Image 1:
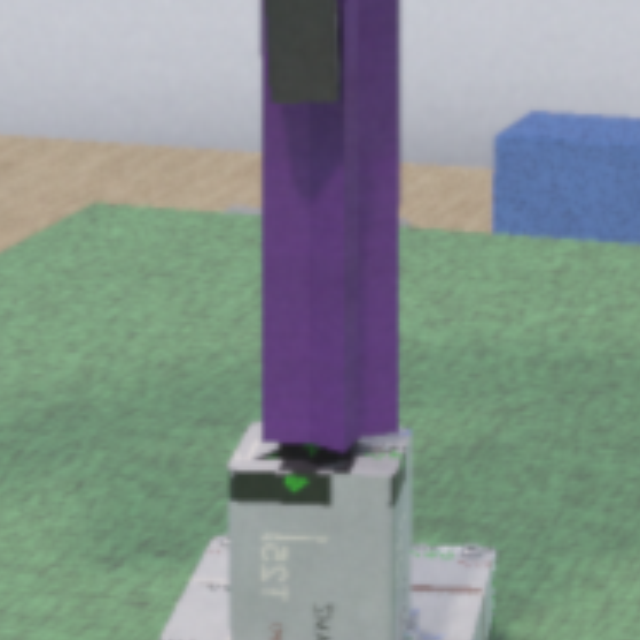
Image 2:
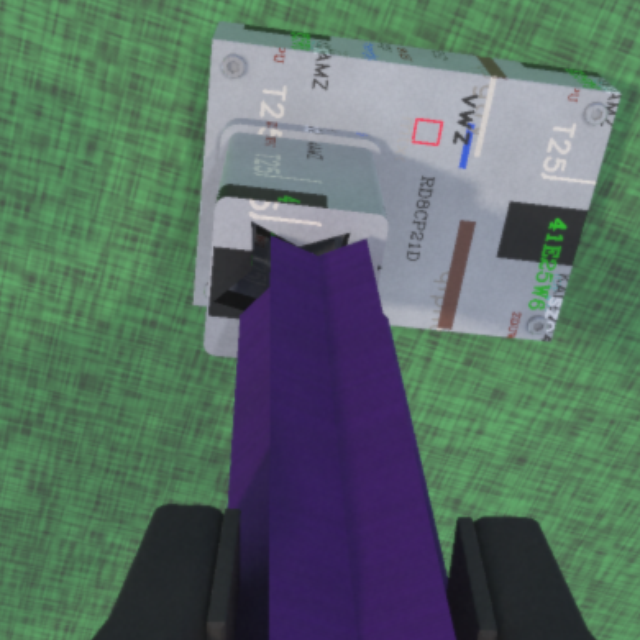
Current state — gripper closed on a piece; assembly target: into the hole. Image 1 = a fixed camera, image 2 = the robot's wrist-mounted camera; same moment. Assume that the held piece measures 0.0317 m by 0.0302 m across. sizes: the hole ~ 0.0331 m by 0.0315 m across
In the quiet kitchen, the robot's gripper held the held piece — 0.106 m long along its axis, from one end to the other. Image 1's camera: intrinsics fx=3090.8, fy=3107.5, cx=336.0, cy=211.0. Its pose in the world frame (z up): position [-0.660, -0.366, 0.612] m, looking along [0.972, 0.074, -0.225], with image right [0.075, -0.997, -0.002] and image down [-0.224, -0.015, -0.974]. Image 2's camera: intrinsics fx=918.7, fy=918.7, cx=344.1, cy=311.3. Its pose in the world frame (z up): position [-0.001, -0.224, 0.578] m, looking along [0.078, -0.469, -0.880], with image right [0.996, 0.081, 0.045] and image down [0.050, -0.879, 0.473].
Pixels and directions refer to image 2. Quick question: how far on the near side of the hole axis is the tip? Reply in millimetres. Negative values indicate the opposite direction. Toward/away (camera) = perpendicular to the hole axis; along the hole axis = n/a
-0.8

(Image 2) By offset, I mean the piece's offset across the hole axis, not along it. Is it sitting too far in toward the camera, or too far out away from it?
Too far out away from it

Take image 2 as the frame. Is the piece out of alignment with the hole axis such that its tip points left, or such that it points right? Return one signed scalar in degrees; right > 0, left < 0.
-1.4

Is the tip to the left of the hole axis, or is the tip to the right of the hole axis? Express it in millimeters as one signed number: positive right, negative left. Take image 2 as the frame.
4.7

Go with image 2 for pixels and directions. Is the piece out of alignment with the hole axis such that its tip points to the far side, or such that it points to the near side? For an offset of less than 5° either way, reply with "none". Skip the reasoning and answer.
none

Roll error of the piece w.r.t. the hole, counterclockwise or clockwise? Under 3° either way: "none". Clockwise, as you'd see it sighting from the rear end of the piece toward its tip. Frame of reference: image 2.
counterclockwise

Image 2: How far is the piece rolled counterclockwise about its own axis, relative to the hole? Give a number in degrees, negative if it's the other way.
4.6

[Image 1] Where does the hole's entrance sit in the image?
x=321, y=448

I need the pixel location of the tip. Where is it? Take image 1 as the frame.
x=324, y=432

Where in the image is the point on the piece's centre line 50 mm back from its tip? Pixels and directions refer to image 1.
x=325, y=214

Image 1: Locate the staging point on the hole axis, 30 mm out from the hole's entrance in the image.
x=320, y=318

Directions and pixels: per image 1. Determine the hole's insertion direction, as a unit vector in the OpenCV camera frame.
[0.00, 0.97, 0.22]

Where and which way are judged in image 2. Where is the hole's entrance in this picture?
x=293, y=287

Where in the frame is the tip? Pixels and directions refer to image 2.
x=315, y=295

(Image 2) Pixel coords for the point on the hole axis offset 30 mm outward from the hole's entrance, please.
x=292, y=361

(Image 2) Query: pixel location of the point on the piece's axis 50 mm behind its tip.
x=328, y=437

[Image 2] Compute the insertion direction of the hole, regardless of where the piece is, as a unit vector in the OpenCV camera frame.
[-0.04, -0.47, 0.88]

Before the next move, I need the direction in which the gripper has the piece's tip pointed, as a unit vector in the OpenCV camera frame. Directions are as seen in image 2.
[-0.07, -0.48, 0.88]

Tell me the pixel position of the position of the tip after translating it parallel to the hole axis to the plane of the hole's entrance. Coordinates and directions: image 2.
x=315, y=290

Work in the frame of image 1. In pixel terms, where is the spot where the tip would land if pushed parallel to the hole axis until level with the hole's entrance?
x=324, y=442

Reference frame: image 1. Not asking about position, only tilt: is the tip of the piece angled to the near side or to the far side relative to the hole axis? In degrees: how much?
near side, 1.4°
